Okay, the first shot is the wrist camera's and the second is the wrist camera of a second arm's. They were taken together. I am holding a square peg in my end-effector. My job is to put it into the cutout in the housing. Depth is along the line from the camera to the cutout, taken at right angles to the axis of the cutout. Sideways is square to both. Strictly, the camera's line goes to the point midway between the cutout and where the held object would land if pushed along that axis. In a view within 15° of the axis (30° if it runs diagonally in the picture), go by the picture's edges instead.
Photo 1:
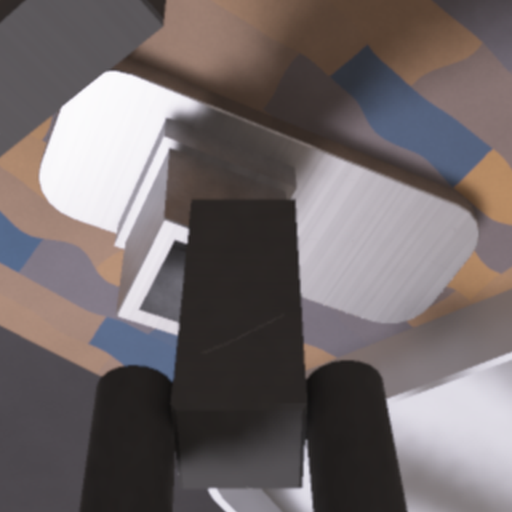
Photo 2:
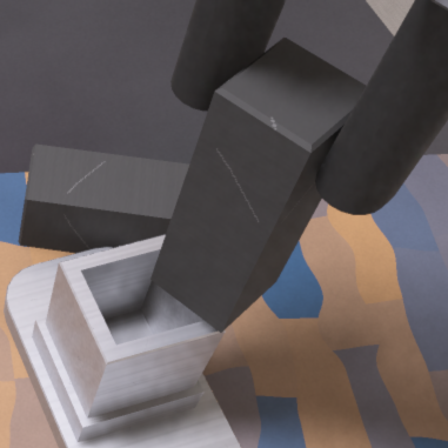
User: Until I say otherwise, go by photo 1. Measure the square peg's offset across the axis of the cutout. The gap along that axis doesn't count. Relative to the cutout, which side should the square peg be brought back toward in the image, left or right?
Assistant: Left
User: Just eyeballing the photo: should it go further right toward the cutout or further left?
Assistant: It should go further left.
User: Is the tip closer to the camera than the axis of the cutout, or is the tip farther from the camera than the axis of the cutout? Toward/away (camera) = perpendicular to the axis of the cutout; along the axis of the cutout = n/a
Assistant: Closer
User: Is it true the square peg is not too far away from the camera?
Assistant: Yes
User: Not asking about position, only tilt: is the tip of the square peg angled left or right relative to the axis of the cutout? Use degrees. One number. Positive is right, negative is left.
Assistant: +2
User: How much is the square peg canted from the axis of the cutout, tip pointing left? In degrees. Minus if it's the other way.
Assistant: -2
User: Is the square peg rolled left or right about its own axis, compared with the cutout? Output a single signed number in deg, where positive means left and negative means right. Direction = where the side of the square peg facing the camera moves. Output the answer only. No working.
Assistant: +26
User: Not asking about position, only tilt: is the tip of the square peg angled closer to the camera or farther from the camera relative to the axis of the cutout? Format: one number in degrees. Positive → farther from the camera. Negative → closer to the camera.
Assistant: +1
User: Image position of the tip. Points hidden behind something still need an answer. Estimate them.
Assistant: (244, 239)
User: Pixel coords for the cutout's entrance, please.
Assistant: (201, 291)
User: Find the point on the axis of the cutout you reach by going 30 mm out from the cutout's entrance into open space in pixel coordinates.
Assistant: (199, 392)
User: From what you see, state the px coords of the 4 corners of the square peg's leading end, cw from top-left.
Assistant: (195, 200), (291, 199), (289, 275), (200, 275)
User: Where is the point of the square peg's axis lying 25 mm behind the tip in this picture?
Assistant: (242, 319)
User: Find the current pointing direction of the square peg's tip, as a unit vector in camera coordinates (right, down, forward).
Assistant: [0.02, -0.67, 0.74]
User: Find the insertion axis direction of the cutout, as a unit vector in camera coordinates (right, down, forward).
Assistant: [-0.01, -0.68, 0.73]
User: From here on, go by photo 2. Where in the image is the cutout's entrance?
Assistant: (140, 295)
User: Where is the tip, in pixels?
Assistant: (212, 282)
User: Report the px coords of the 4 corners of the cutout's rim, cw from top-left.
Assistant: (80, 270), (164, 248), (202, 320), (116, 345)
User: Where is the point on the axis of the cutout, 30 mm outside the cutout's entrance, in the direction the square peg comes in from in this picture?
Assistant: (172, 210)
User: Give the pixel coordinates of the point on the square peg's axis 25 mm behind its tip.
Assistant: (244, 210)
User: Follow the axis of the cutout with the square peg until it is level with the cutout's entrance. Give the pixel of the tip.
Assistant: (211, 284)
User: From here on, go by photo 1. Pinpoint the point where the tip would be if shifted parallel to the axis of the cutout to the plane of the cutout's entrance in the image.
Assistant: (244, 237)
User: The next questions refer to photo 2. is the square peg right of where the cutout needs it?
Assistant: yes
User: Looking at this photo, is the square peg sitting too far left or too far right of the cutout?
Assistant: It's sitting too far right.
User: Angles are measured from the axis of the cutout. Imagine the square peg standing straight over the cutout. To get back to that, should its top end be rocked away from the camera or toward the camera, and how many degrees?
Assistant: Toward the camera, 2 degrees.
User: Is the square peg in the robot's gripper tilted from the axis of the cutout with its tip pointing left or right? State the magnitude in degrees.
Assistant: 1 deg right
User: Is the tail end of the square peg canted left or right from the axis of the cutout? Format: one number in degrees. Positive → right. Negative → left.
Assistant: -1
